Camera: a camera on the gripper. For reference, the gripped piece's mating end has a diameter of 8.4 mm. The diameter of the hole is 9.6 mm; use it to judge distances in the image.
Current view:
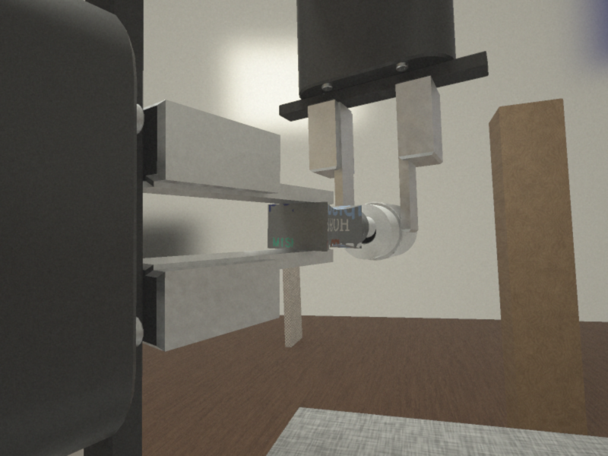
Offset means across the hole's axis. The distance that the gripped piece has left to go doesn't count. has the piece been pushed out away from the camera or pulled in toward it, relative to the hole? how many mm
pulled in toward the camera, 2 mm
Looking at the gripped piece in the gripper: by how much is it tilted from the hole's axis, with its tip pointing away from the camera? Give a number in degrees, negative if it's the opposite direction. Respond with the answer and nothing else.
-8
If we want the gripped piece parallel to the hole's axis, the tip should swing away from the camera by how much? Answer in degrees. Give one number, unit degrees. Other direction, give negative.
8
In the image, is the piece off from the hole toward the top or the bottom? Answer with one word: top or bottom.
top
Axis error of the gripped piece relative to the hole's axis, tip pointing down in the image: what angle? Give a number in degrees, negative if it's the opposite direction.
1
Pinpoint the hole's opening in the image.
x=364, y=231
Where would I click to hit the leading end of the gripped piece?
x=366, y=227
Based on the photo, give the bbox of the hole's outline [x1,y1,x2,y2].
[353, 220, 375, 243]
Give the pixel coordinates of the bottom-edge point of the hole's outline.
x=364, y=243
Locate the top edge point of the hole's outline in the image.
x=363, y=220
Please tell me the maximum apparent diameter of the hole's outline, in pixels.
23 px
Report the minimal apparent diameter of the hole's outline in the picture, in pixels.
22 px
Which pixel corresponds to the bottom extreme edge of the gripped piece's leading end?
x=367, y=236
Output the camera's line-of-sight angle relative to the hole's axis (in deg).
20 deg
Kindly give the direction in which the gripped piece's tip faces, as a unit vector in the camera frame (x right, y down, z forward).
[0.62, 0.00, 0.79]
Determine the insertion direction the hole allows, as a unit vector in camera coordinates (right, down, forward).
[0.50, -0.01, 0.87]
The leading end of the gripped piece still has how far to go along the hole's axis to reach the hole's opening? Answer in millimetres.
2 mm
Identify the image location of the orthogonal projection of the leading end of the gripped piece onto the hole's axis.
x=362, y=231
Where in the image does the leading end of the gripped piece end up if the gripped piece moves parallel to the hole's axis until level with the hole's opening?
x=368, y=227
